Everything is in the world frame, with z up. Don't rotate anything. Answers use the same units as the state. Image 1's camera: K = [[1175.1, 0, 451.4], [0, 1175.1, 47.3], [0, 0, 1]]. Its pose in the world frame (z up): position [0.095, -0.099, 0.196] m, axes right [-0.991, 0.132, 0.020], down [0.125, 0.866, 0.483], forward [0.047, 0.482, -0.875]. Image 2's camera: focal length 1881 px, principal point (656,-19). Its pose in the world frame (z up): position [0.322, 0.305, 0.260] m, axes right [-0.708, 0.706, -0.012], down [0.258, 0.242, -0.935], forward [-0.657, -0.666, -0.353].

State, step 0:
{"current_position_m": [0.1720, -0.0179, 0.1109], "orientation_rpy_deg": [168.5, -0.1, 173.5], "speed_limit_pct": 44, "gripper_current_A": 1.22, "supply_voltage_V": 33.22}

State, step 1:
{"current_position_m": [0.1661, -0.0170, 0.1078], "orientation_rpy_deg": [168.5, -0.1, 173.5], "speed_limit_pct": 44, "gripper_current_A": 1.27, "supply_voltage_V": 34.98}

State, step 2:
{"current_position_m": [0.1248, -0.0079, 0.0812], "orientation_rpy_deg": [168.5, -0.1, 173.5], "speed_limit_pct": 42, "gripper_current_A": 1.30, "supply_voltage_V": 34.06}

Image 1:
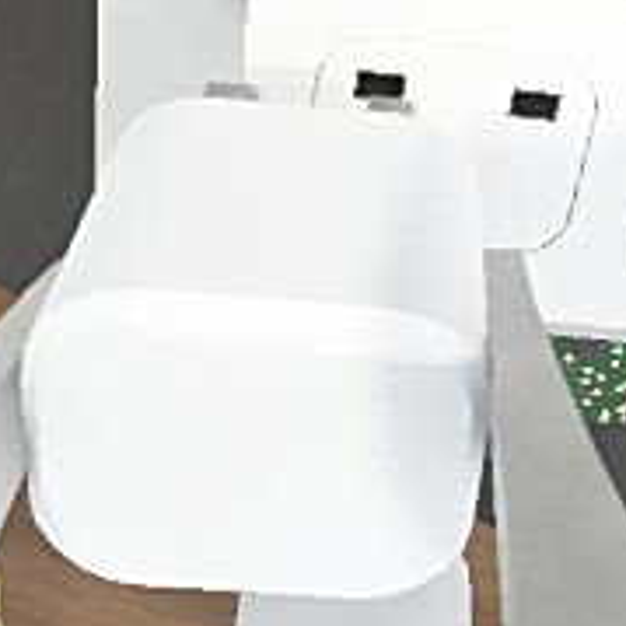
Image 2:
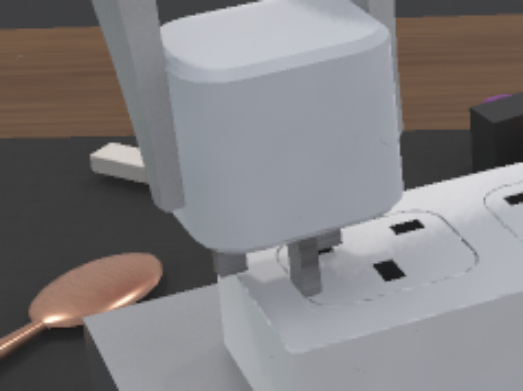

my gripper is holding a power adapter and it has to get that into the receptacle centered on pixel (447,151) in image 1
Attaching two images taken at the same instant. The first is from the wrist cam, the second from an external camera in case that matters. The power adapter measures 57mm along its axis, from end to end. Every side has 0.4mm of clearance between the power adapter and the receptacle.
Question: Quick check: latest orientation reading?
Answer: [168.5, -0.1, 173.5]
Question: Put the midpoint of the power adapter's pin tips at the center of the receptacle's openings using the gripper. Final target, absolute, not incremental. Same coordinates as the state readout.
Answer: [0.1050, -0.0049, 0.0792]
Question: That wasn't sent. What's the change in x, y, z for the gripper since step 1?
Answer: [-0.0413, 0.0091, -0.0266]
